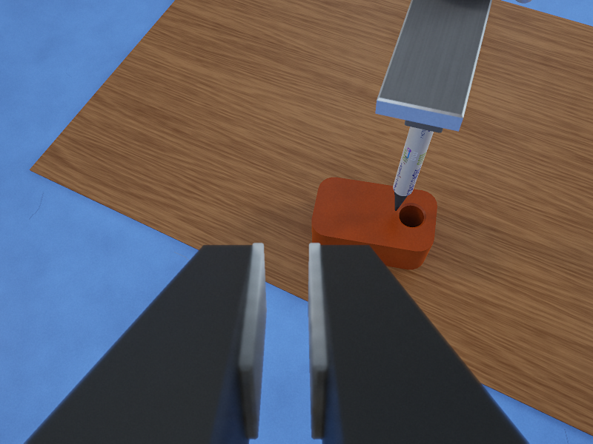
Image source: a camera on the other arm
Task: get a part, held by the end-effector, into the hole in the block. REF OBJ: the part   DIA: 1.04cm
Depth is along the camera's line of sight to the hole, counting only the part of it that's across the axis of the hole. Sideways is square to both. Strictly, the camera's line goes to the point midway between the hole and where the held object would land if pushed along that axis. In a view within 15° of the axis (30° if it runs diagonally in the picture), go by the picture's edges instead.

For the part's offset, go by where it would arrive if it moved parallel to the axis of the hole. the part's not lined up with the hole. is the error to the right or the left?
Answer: to the left
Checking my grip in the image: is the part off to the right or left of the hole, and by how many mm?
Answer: Left, 9.3 mm
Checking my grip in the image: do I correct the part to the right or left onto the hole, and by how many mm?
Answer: Right, 9.3 mm
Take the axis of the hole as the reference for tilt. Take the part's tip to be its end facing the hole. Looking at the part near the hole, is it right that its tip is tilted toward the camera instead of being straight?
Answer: Yes
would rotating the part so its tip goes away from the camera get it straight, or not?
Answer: yes
